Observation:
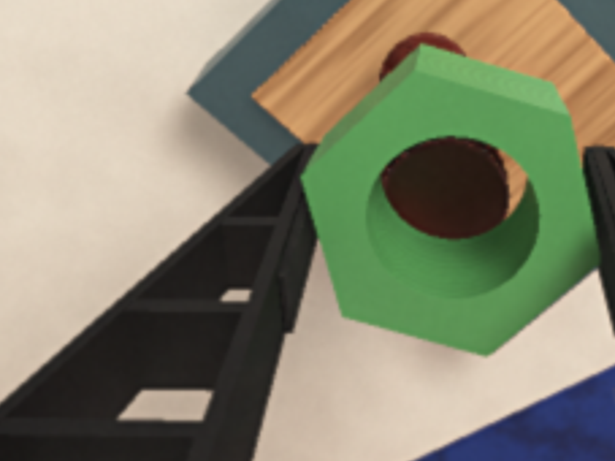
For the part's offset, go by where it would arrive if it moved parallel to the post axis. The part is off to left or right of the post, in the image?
Right
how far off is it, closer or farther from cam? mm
closer, 8.0 mm
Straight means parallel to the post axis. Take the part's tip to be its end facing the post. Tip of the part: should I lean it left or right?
Left.
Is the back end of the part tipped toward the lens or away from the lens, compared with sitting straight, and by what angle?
Toward the lens, 8°
